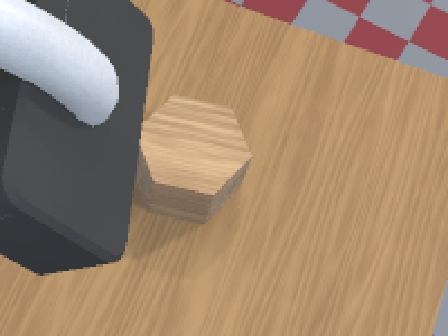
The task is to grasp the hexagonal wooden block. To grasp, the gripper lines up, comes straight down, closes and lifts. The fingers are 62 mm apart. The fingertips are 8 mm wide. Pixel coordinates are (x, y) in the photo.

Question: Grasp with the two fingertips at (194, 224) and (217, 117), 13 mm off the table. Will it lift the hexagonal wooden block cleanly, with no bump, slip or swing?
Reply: Yes
